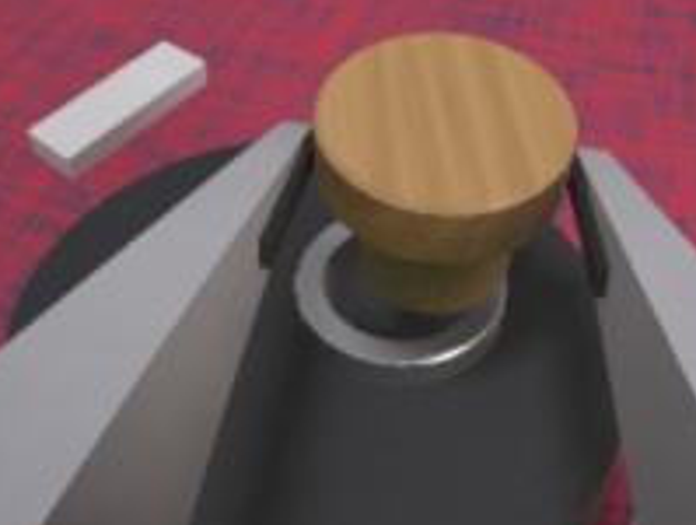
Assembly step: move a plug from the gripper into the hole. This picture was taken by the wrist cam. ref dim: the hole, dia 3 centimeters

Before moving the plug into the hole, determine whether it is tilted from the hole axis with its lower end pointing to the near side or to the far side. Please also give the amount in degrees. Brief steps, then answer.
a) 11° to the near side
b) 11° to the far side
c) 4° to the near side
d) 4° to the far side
Lower end at (434, 253)
30 mm back along its center line: (444, 137)
If it were straight, that would be at (440, 129)
The difference has a component of 7.7 px to the near side
At about 3.99 px/mm, that's 7.7 / 3.99 = 1.9 mm
Its top leans asin(1.9 / 30) = 4° that way, so its lower end points to the far side
So: d
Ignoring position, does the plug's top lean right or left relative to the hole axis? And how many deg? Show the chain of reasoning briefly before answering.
Lower end at (434, 253)
30 mm back along its center line: (444, 137)
If it were straight, that would be at (440, 129)
The difference has a component of 3.8 px right
At about 6.17 px/mm, that's 3.8 / 6.17 = 0.6 mm
Its top leans asin(0.6 / 30) = 1° that way, so its lower end points left
So: right, 1°
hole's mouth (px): (400, 279)
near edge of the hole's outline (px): (398, 341)
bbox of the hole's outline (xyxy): [322, 223, 478, 341]
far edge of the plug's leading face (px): (435, 198)
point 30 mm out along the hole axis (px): (401, 164)
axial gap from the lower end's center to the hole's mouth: 9.4 mm
